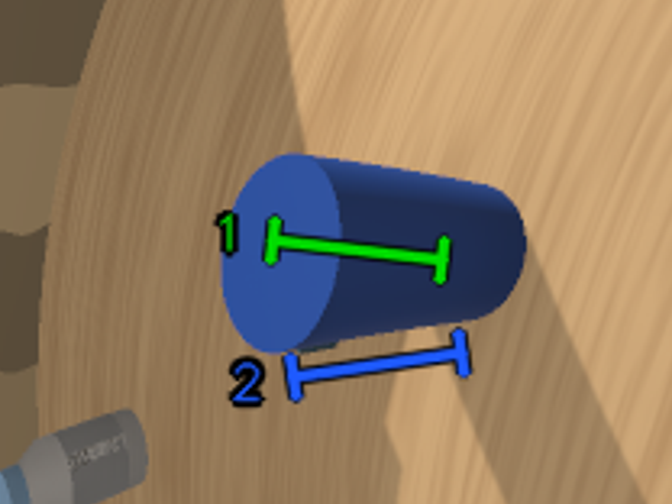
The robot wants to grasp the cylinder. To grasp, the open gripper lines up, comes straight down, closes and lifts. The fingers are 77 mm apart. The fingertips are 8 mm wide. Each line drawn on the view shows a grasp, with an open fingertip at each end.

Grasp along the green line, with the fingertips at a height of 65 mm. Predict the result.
It's held firmly, and lifts cleanly.
